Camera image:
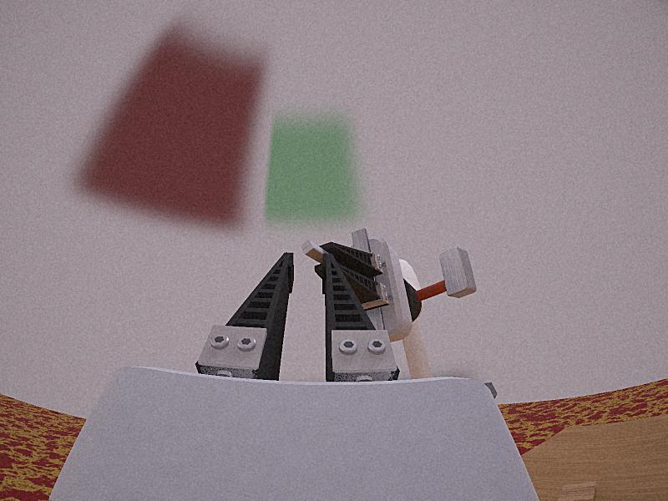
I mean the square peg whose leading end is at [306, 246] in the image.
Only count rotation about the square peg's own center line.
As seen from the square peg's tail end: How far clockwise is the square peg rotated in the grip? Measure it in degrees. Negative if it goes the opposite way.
19.9
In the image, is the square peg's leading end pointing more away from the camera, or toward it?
toward
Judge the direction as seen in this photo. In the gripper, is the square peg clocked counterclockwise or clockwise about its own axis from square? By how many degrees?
19.9° counterclockwise
